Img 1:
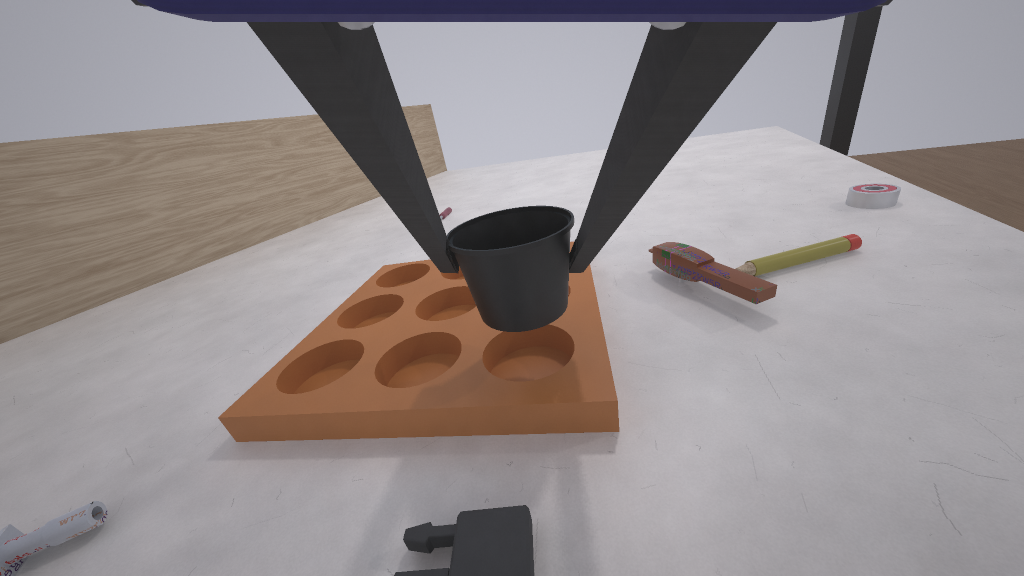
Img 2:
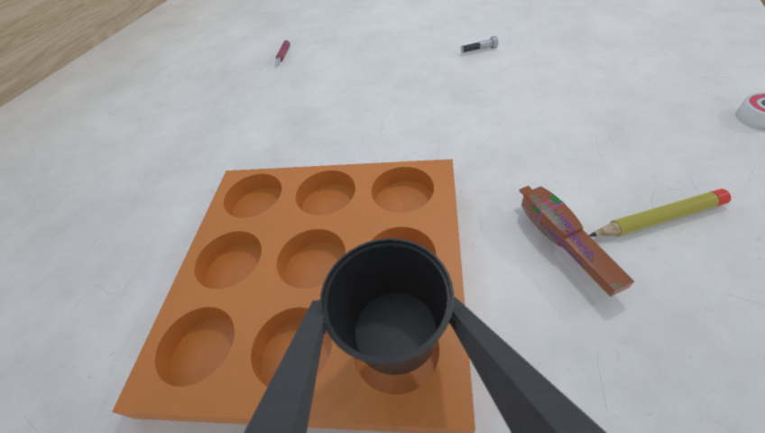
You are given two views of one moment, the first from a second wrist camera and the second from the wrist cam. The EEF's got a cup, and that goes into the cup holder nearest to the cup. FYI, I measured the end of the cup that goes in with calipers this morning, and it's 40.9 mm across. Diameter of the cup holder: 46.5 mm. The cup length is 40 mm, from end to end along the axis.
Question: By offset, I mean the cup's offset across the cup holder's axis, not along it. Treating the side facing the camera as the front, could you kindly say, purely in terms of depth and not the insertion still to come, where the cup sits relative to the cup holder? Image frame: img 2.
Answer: In front of it
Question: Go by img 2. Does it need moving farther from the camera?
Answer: Yes.
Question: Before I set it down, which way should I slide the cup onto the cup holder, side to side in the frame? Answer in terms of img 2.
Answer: Left
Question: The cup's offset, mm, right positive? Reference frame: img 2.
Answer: 1.9 mm
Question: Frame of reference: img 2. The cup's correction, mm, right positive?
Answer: -1.9 mm
